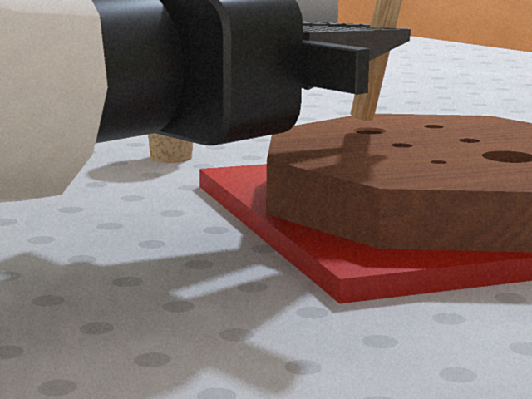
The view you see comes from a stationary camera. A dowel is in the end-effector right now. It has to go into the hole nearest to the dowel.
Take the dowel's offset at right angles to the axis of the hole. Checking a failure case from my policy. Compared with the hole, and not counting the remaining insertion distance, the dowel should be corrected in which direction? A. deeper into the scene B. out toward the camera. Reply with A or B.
A
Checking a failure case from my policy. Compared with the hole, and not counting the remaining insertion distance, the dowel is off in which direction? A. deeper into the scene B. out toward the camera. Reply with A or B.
B
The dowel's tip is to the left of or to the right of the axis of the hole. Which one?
left
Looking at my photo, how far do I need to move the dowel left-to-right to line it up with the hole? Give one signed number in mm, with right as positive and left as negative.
+3 mm
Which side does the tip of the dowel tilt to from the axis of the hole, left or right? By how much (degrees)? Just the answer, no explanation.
left, 11°
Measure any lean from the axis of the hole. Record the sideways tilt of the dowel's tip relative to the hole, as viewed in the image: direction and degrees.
Left, 11°
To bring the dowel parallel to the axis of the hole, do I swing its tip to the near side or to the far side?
near side
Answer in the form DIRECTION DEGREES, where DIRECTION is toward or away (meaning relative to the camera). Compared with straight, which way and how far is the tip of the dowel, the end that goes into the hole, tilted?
away 9
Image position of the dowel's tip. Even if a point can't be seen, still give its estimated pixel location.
(362, 115)
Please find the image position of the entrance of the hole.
(369, 130)
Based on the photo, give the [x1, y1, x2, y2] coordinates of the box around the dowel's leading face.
[350, 111, 373, 120]
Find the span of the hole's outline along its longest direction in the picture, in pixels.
29 px
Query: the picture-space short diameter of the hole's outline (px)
6 px
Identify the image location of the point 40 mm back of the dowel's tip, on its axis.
(384, 20)
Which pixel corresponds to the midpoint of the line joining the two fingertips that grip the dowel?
(390, 32)
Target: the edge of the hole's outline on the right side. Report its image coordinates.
(384, 131)
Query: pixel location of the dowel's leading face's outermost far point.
(362, 111)
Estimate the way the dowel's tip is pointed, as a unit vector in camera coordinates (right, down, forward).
[-0.18, 0.89, 0.42]
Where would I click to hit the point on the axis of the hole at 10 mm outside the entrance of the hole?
(370, 106)
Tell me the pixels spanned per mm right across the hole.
2.5
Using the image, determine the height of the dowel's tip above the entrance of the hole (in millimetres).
7 mm
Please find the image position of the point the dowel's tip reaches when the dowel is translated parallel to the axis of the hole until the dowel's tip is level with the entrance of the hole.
(361, 132)
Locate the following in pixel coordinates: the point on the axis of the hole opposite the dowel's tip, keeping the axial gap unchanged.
(370, 114)
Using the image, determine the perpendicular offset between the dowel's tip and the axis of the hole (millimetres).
5 mm
